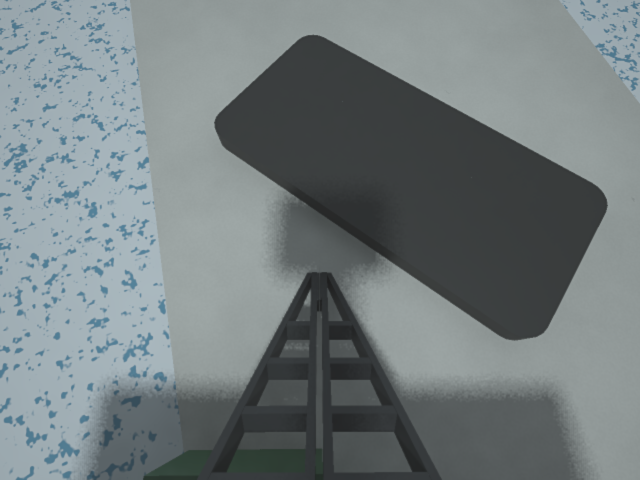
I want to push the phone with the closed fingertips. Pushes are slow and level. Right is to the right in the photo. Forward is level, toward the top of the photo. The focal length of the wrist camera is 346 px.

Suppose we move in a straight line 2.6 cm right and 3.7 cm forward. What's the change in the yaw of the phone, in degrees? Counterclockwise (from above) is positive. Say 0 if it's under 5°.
0

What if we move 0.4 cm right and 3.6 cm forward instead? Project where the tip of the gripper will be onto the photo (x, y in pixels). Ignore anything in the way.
(330, 186)

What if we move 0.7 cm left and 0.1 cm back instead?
(300, 282)
